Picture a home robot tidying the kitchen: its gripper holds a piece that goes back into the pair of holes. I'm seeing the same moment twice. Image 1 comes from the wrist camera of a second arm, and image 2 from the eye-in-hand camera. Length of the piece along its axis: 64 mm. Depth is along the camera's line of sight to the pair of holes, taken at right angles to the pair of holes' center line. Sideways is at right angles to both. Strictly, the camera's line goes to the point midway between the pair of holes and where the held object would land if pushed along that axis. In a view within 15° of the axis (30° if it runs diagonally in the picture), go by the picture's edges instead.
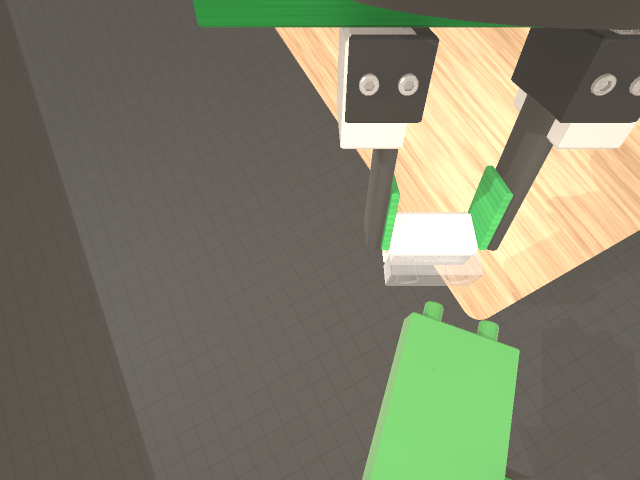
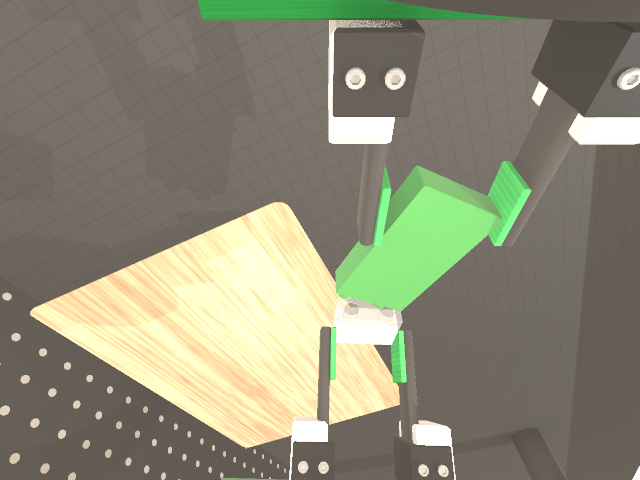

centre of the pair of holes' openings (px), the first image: (432, 280)
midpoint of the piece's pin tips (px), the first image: (461, 313)
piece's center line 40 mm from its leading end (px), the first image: (434, 454)
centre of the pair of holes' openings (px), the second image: (369, 308)
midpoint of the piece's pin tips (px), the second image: (360, 299)
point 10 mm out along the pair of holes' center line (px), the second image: (373, 296)
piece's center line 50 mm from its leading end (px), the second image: (432, 222)
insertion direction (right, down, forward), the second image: [-0.07, 0.70, 0.71]
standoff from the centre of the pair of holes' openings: 11.8 mm
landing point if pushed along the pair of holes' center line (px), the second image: (356, 314)
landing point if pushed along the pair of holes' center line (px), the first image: (455, 277)

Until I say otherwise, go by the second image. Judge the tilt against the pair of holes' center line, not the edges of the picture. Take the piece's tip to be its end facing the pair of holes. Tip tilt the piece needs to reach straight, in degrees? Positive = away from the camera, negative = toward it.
+7°

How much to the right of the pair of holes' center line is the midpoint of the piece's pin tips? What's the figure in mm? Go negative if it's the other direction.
-5.1

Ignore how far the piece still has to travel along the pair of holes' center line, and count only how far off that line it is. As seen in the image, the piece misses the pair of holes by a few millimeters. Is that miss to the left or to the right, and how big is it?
To the left, 5.1 mm

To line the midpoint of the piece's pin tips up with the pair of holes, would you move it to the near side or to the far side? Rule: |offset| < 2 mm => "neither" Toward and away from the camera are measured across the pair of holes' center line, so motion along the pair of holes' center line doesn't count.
far side

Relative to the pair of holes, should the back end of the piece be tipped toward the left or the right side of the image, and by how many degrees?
Toward the left side, 19 degrees

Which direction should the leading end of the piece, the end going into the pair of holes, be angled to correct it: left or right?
right

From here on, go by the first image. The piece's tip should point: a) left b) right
a

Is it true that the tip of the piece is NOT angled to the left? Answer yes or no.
yes
